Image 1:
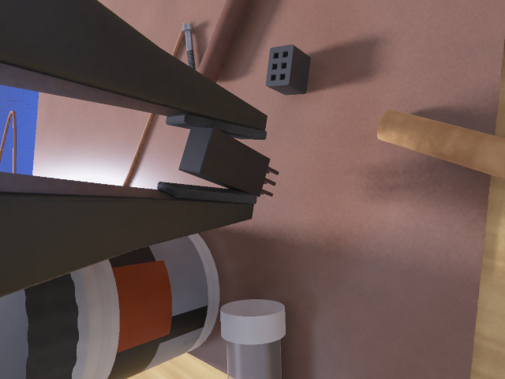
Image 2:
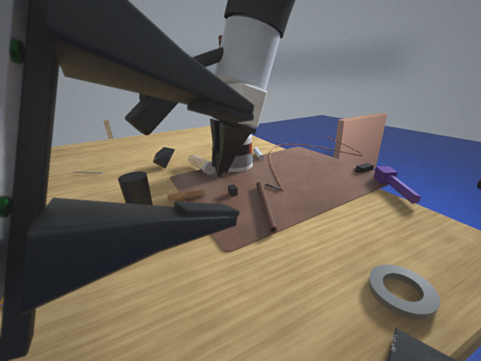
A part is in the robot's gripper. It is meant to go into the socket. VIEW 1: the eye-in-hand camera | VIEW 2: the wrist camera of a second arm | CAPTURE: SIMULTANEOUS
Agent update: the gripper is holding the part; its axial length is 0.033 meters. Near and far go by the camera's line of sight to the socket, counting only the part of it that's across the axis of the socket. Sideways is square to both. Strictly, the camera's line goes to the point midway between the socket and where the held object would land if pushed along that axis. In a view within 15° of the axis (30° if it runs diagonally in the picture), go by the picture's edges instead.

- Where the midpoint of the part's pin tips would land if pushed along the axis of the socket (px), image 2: [219, 177]
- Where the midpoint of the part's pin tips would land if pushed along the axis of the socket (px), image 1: [271, 183]
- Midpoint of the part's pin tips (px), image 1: [269, 183]
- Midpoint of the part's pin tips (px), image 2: [219, 176]
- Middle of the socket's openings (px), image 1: [279, 65]
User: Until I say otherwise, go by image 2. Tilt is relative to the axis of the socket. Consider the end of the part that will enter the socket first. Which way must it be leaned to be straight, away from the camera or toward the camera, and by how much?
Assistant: Toward the camera, 11°
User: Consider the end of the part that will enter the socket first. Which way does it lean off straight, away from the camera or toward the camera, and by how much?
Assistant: Away from the camera, 11°
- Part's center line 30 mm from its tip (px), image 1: [205, 153]
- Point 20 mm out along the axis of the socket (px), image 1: [238, 42]
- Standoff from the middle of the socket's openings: 1 mm
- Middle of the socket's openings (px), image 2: [232, 186]
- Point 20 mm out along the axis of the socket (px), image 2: [231, 172]
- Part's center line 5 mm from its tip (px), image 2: [219, 173]
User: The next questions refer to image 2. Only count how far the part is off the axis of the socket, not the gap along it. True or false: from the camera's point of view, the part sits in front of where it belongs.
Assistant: False
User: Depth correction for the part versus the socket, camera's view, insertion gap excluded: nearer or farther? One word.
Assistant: nearer
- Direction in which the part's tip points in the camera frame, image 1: [0.57, 0.23, 0.79]
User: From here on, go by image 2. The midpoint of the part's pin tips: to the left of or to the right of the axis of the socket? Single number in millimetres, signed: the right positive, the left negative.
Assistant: -17
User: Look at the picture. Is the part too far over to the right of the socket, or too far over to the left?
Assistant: left
